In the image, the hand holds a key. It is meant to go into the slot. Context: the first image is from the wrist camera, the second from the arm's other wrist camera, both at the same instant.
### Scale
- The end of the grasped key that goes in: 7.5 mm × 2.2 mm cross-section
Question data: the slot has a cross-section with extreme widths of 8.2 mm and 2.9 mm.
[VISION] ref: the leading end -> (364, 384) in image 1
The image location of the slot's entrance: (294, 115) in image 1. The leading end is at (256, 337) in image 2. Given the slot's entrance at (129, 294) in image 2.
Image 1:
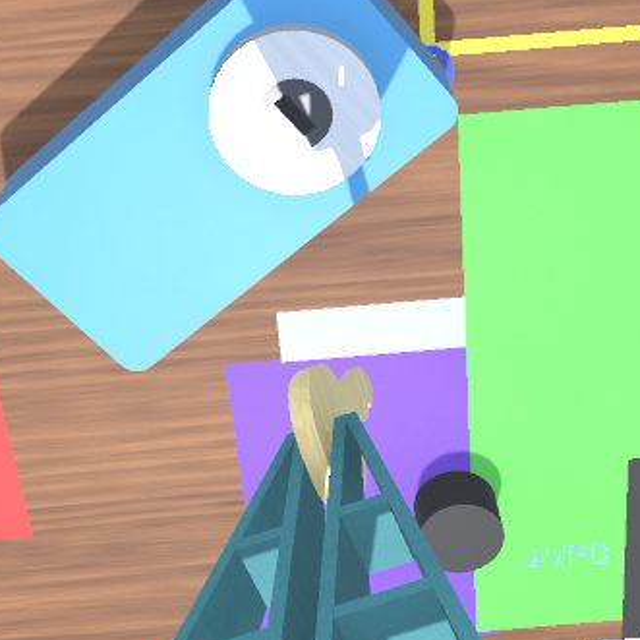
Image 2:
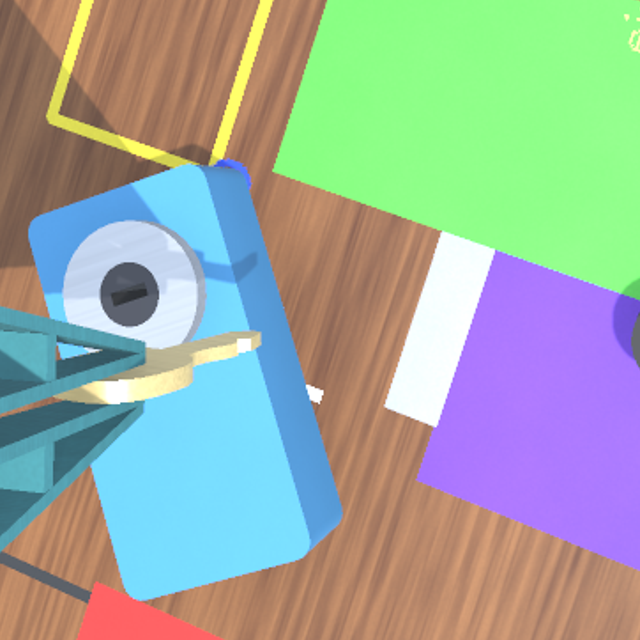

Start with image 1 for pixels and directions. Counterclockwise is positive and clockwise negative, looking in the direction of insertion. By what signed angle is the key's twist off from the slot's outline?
-19°
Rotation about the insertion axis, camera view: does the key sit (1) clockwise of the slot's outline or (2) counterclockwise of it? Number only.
1
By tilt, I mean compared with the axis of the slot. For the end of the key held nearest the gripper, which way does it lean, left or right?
left
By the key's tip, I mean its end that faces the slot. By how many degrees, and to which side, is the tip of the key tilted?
12° to the right
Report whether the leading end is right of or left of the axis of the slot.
right
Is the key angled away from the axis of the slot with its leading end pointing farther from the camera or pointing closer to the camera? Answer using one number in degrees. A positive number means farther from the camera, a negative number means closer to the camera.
18
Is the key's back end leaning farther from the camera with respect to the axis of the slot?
no
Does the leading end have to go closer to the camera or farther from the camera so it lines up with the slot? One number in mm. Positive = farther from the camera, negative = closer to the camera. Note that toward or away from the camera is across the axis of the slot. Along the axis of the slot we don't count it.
-38.9
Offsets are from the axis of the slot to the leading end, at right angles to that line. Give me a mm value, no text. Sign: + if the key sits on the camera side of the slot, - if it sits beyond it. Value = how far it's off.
-38.9
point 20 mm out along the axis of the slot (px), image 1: (294, 155)
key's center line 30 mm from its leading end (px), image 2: (119, 374)
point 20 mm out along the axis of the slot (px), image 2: (77, 302)
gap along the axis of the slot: 28.7 mm
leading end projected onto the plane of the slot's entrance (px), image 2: (310, 321)
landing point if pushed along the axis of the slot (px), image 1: (357, 304)
